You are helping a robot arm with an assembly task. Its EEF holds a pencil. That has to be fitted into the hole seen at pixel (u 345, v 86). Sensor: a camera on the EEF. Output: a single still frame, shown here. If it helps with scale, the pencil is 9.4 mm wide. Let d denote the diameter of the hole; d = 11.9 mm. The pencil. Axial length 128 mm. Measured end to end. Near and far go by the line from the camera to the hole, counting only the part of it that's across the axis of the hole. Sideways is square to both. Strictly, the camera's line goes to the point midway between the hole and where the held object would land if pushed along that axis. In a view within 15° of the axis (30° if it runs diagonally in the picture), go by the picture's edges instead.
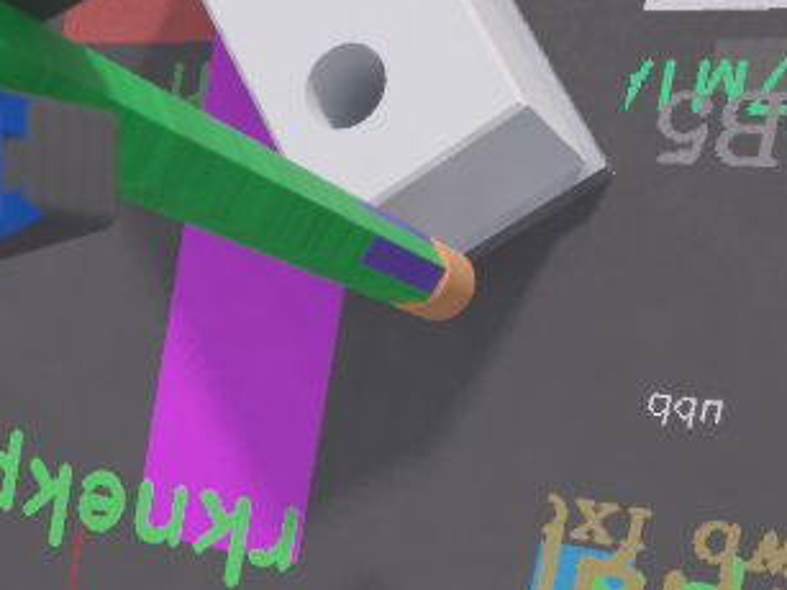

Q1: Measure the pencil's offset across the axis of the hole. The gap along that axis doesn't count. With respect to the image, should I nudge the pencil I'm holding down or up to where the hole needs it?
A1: up
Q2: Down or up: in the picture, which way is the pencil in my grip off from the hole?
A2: down
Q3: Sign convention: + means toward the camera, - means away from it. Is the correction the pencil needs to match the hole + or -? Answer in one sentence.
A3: The correction is -.
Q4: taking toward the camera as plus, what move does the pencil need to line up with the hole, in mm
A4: -28.4 mm
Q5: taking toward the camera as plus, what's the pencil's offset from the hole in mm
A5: +28.4 mm
